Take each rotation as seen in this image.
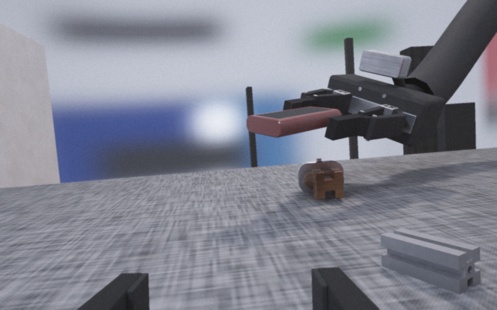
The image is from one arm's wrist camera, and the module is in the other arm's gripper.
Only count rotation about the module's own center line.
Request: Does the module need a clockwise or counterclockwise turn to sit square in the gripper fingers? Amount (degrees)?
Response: Clockwise, 12°
